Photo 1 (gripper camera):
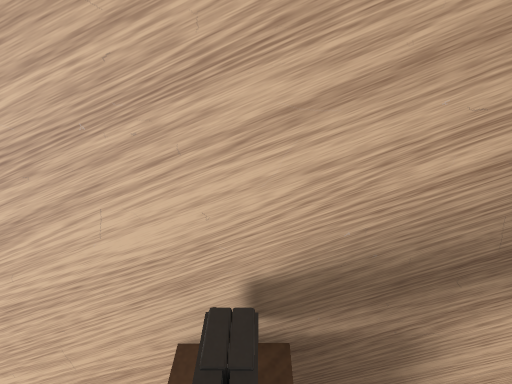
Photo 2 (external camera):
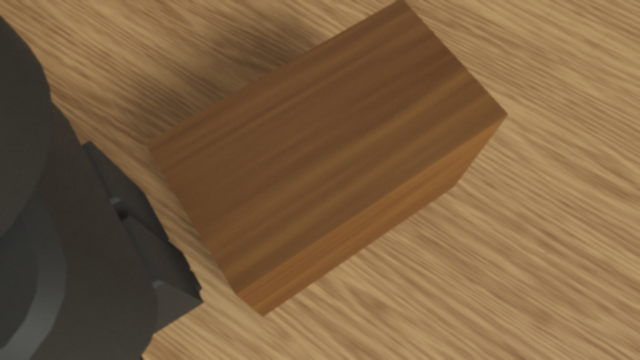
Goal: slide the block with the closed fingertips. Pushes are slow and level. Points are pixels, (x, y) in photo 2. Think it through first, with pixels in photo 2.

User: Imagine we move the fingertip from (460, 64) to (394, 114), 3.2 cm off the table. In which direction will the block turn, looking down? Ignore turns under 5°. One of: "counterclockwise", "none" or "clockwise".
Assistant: Center of mass: (327, 169)
Looking along the push, its line passes 0.2 cm right of the center of mass.
That leaves almost no lever to turn it.
Answer: none
